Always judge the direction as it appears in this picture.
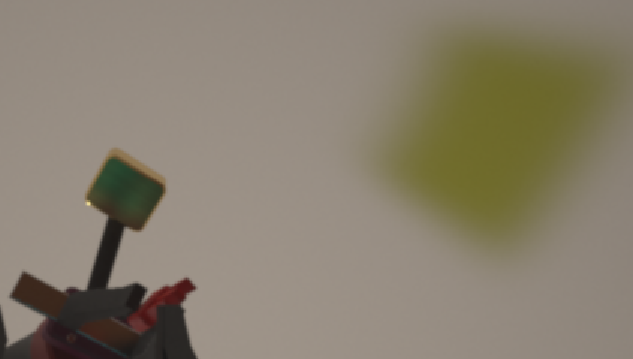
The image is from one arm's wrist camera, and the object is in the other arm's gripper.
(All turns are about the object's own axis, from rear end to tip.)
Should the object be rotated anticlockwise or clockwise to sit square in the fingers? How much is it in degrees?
19° anticlockwise
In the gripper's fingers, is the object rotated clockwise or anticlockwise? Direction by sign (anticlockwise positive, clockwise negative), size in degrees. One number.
-19
